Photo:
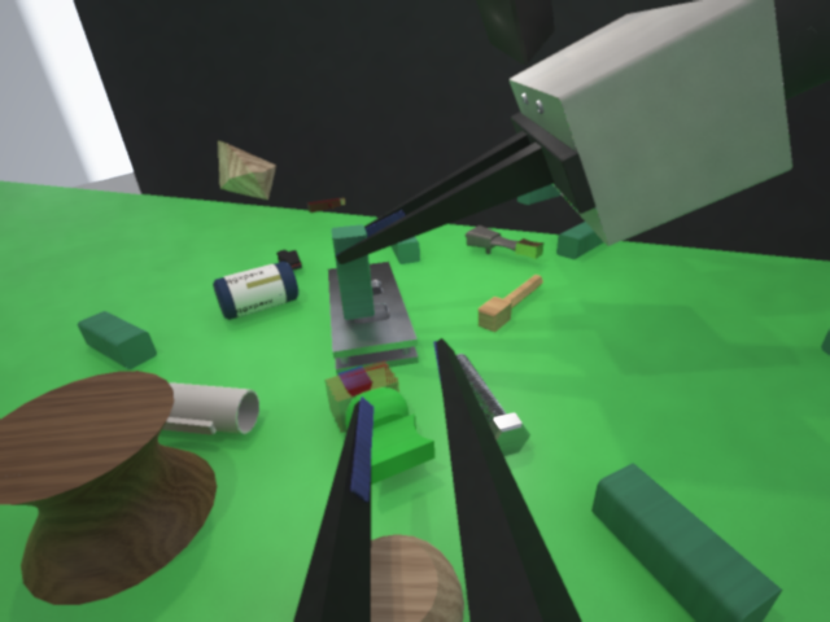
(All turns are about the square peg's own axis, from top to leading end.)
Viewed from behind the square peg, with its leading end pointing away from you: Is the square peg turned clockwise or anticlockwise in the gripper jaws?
anticlockwise
